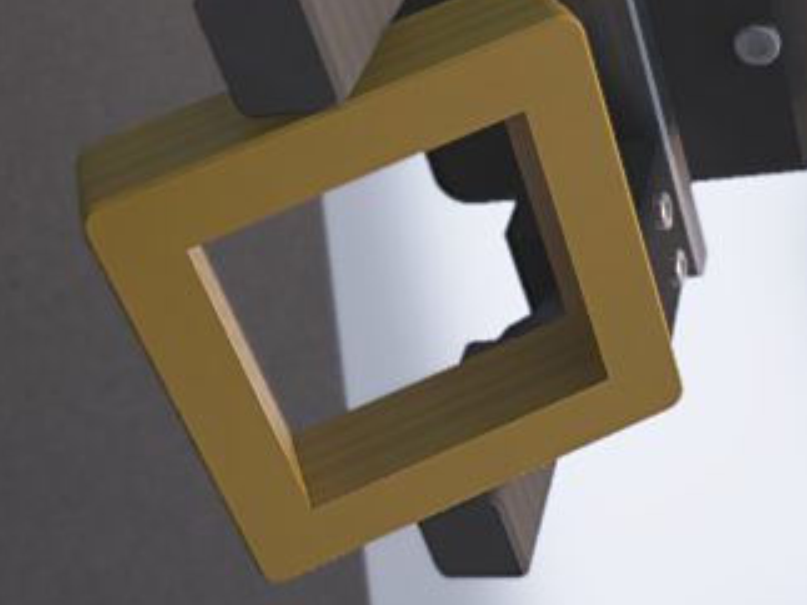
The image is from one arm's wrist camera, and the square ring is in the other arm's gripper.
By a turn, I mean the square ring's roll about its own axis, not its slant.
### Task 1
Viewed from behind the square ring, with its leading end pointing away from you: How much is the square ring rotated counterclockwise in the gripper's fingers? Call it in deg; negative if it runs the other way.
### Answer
0.0
